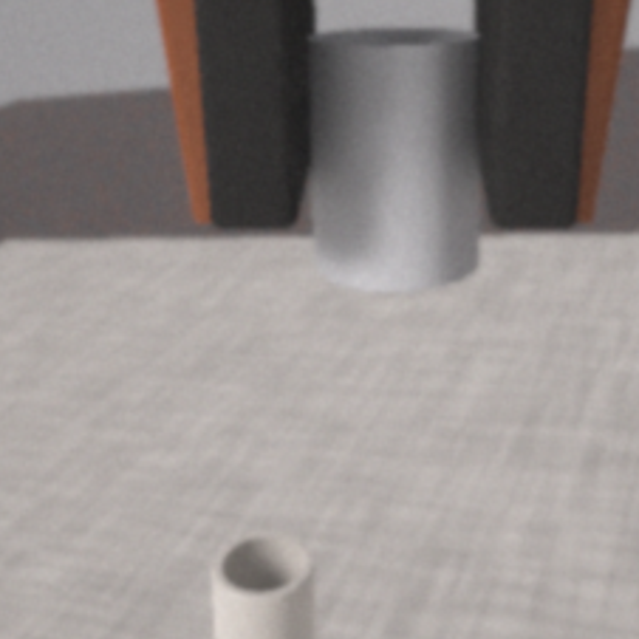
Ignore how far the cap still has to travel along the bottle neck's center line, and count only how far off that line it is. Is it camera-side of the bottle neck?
No.
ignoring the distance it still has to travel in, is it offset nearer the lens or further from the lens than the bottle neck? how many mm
further from the lens, 3.0 mm
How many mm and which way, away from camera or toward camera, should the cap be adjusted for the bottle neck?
3.0 mm toward the camera.
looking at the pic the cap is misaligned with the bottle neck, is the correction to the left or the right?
to the left
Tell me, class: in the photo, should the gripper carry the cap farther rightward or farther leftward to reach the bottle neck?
It should carry it farther leftward.
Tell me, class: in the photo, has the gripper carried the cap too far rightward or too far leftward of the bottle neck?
It has carried it too far rightward.
